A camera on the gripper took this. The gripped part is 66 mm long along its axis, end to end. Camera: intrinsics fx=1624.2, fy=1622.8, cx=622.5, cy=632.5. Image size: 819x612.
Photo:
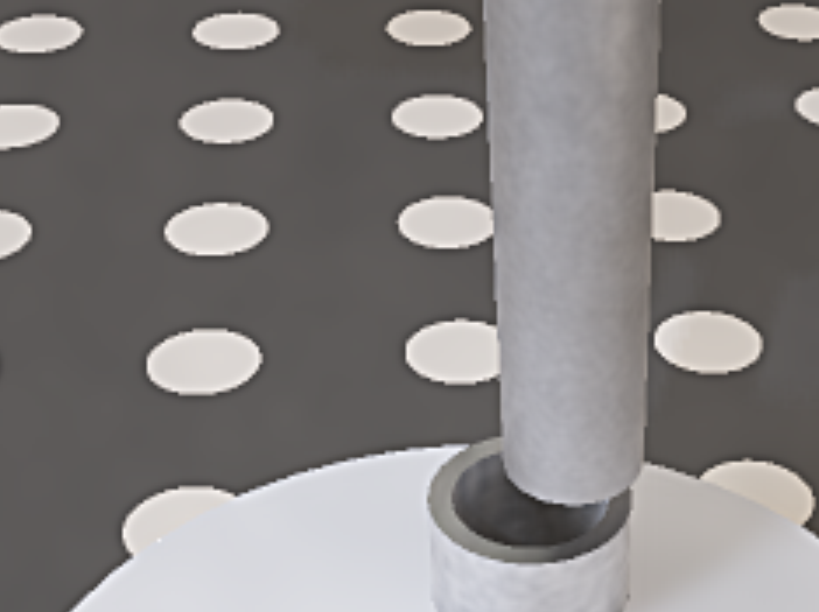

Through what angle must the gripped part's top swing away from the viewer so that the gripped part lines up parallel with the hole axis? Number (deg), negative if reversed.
2
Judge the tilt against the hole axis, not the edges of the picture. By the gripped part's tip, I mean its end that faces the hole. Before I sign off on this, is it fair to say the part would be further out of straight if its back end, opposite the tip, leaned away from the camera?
No
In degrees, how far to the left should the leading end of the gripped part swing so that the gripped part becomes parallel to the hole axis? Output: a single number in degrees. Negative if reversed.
1
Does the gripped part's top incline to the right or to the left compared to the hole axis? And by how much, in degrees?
1 degree left
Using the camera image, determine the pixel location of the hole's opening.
[530, 496]
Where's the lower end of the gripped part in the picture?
[573, 458]
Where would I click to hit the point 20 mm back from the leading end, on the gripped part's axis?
[572, 214]
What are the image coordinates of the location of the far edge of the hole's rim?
[531, 448]
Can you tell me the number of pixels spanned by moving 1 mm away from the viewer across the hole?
8.6
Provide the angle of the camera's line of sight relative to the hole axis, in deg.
51
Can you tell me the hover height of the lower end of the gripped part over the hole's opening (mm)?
4
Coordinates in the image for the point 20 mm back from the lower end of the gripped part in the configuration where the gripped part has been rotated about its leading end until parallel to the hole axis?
[579, 209]
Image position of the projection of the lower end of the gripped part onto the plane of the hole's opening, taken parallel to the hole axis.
[572, 502]
